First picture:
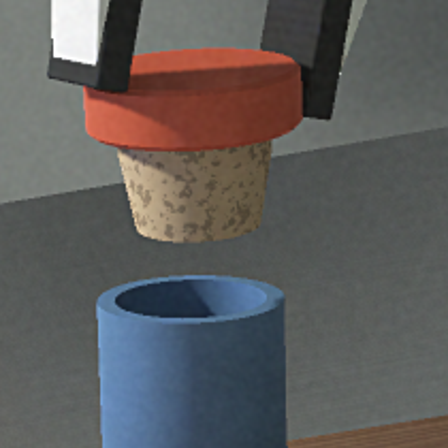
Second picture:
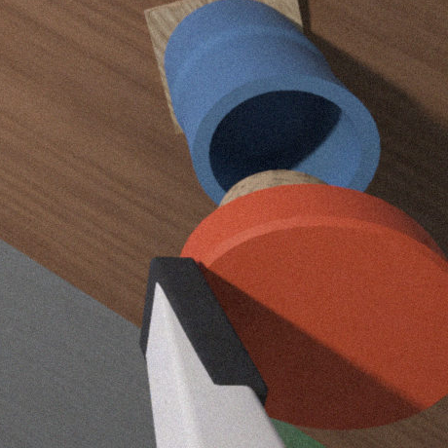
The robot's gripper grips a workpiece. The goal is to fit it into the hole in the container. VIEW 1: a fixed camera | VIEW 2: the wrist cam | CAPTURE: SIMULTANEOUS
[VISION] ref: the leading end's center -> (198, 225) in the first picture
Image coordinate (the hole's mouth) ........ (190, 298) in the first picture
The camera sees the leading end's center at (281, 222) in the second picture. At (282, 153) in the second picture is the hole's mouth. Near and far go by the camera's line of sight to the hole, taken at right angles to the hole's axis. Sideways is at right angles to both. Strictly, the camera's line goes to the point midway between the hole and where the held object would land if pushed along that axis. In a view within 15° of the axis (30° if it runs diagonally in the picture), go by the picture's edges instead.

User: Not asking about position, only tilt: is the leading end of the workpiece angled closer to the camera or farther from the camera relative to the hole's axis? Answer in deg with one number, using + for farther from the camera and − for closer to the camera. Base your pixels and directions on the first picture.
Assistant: 2

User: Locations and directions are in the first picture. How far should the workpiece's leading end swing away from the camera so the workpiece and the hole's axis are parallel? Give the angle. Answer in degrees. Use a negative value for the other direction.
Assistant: -2

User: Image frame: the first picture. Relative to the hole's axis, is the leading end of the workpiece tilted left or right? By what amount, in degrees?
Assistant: 1° right

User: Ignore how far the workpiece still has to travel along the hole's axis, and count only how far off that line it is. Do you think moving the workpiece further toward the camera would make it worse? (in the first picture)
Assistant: Yes

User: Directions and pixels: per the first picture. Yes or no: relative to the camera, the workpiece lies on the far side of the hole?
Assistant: No

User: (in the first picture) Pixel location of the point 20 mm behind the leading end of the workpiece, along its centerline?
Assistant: (193, 124)

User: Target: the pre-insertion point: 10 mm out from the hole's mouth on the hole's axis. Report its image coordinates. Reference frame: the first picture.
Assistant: (189, 249)

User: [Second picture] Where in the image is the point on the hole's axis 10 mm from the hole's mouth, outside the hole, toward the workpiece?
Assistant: (294, 175)

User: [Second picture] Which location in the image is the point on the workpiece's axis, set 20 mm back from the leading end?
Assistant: (304, 288)

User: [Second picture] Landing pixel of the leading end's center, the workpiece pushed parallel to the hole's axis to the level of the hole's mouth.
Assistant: (263, 182)

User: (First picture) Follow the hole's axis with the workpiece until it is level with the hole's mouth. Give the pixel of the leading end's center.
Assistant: (200, 308)
